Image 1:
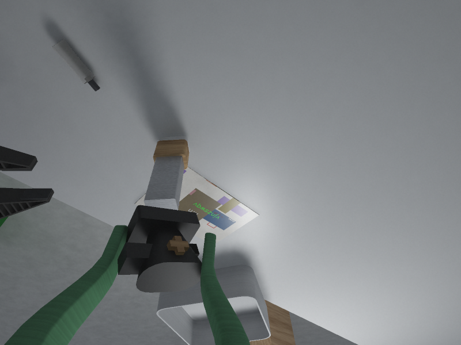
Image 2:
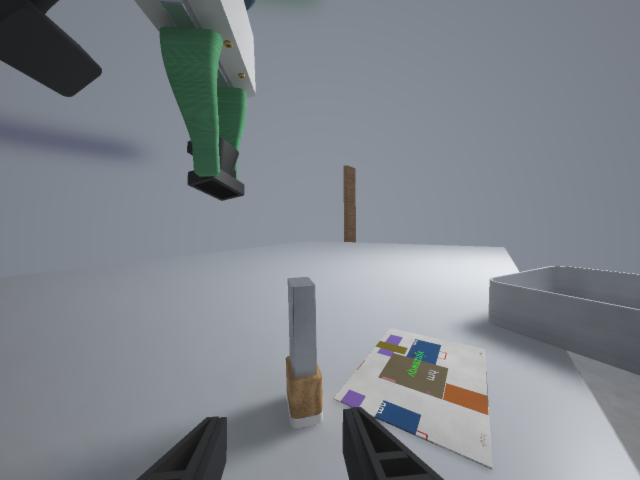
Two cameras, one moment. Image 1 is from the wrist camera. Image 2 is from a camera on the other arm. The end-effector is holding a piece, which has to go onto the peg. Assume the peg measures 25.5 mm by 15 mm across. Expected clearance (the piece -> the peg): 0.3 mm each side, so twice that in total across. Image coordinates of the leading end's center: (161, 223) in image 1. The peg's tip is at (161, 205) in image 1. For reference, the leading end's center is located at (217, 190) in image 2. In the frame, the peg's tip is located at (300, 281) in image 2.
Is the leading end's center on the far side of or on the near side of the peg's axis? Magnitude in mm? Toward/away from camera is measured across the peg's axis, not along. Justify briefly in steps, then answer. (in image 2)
Image 2: leading end at (217, 190), peg at (300, 281)
Image 1: leading end at (161, 223), peg at (161, 205)
Let g be the gap along the axis, d the offset away from image 2's camera, and s the offset to the right in image 2
s ≈ -51.9 mm
In image 2 it looks 63.2 mm out along the axis: 0.97 g + 0.23 d + 0.04 s = 63.2
In image 1 it looks 2.0 mm across the axis (right is positive): 0.94 d + 0.34 s = 2.0
Solving: g = 62.3 mm, d = 20.9 mm
So: Far side, 20.9 mm
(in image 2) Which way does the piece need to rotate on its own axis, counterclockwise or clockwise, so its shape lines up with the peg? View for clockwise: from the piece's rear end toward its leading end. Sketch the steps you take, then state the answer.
Across its leading end, its midline runs from (205, 193) to (230, 187)
Matched to the peg, that would run from (200, 190) to (234, 190)
So it's rolled about 33° clockwise
So: Counterclockwise
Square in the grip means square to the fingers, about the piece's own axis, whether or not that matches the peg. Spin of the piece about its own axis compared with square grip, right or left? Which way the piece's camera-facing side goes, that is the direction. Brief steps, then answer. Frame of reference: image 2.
Across its leading end, its midline runs from (205, 193) to (230, 187)
Square in the fingers, that would run from (201, 191) to (233, 189)
So it's rolled about 23° left
So: Left
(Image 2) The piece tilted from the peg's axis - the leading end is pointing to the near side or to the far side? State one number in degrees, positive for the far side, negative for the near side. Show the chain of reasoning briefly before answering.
If it were straight, the piece would be seen about 97° from end-on
It's seen about 114° from end-on
Its rear end leans 114 - 97 = 17° to the far side, so its leading end points to the near side
So: -17
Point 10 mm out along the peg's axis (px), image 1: (159, 215)
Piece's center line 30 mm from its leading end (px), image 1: (171, 274)
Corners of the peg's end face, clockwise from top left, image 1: (143, 200), (175, 198), (178, 211), (147, 212)
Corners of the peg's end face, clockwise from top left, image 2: (287, 278), (308, 276), (315, 285), (291, 287)
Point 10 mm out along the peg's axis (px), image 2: (300, 266)
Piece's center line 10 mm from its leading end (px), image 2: (217, 177)
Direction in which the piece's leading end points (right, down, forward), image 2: [0.07, 0.97, -0.22]
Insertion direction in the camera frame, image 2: [0.02, 1.00, 0.07]
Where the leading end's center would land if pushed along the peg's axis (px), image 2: (222, 280)
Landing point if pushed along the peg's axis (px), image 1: (175, 152)
